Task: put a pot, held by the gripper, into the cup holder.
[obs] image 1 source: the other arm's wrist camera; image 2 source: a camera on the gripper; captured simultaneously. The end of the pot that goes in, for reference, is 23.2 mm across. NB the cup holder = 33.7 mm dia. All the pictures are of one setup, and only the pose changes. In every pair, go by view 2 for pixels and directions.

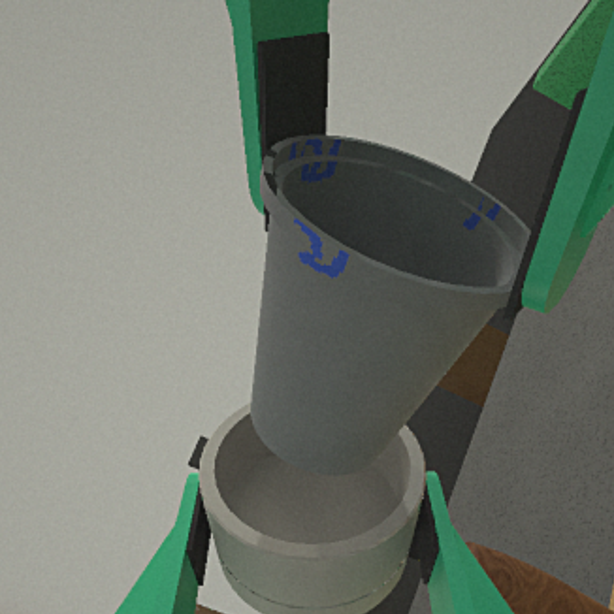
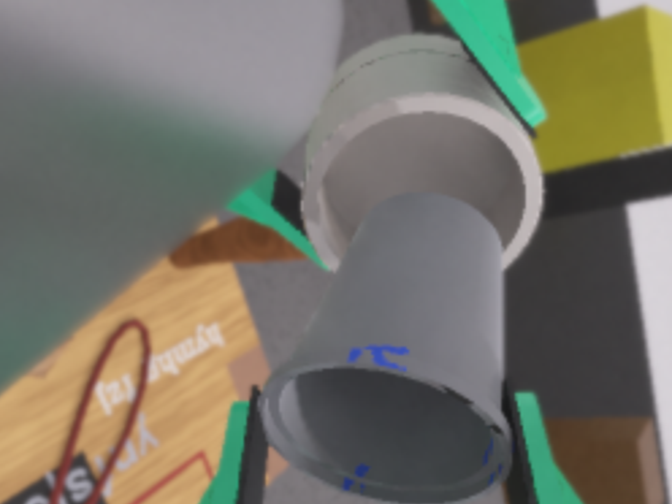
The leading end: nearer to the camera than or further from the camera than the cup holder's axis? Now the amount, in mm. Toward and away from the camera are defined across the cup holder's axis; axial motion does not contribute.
3.0 mm further
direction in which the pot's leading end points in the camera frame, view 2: [0.24, -0.77, 0.59]

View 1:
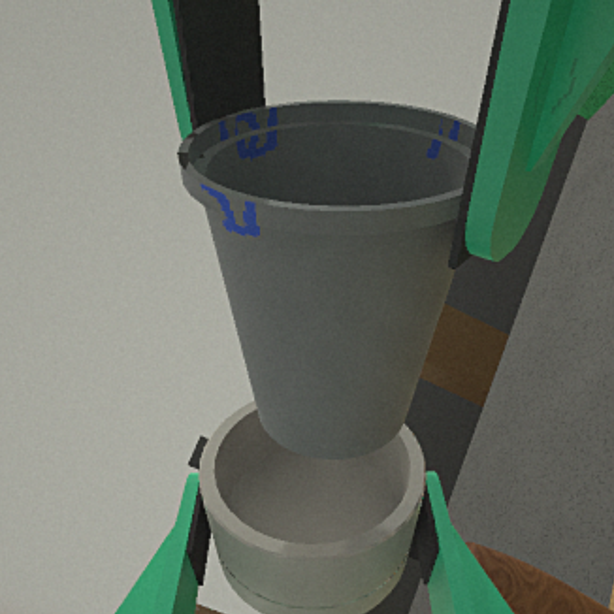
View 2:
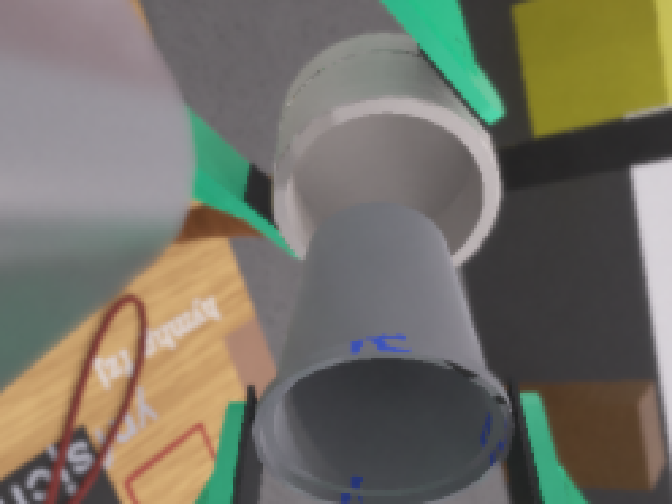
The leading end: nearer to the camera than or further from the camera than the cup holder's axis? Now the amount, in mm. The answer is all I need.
2.8 mm further
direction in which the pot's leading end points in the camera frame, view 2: [0.01, -0.72, 0.69]

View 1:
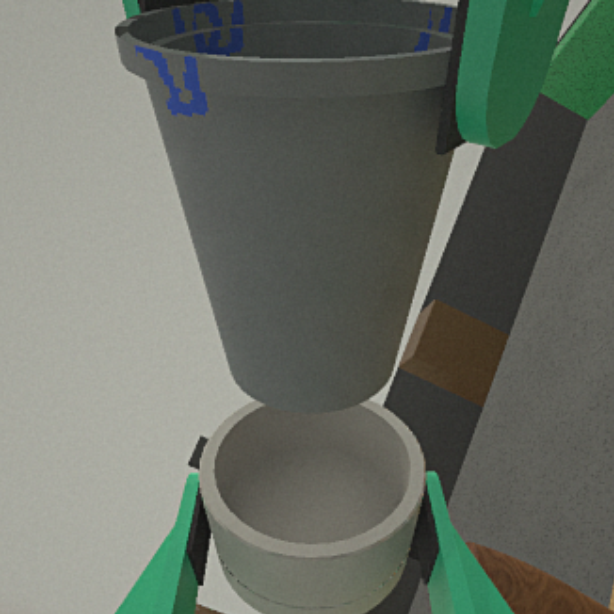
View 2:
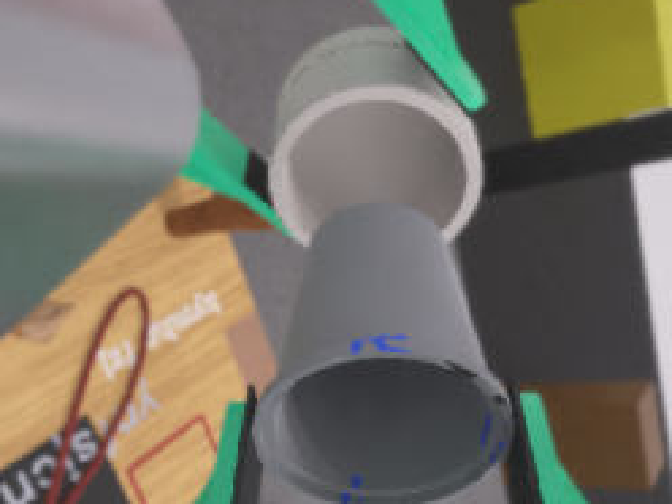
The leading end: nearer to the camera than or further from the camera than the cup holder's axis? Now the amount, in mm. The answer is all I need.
0.0 mm
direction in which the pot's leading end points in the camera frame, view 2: [0.01, -0.72, 0.69]

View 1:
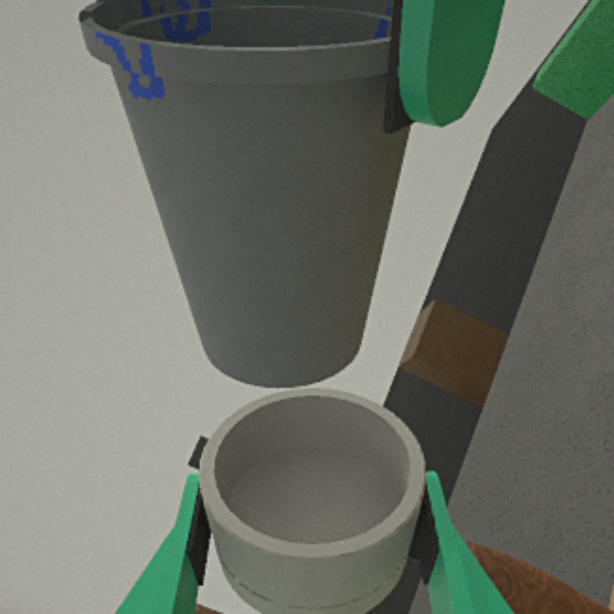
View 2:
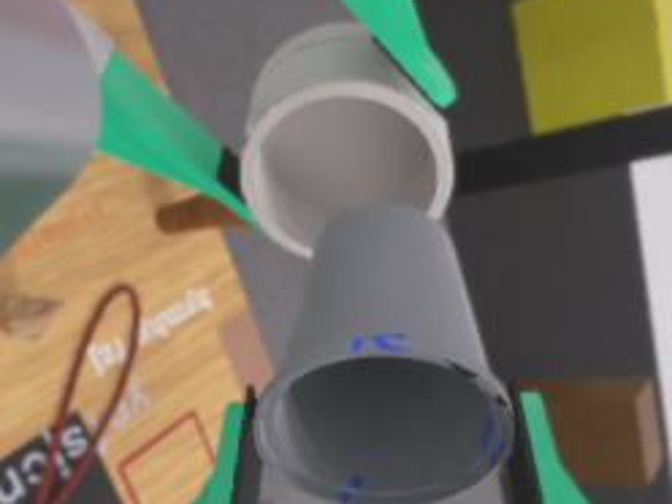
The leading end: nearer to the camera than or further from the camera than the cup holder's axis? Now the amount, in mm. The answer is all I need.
0.7 mm further
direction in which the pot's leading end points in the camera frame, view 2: [0.03, -0.71, 0.70]
